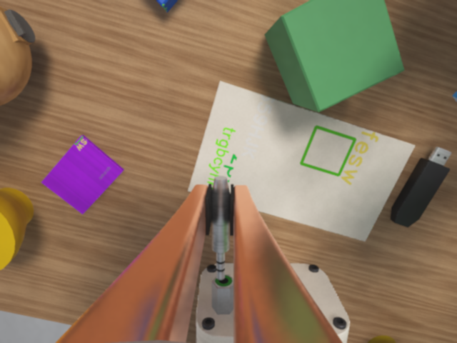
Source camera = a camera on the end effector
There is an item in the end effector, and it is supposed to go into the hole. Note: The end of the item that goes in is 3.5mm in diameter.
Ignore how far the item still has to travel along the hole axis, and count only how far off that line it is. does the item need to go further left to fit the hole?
no
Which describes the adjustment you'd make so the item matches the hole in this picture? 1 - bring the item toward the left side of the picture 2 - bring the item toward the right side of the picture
2
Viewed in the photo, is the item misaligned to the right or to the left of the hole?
Left
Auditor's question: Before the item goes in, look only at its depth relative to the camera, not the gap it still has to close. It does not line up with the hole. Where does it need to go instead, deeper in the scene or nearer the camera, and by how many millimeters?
Deeper in the scene, 2 mm
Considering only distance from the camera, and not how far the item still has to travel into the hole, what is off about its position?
It is too close to the camera
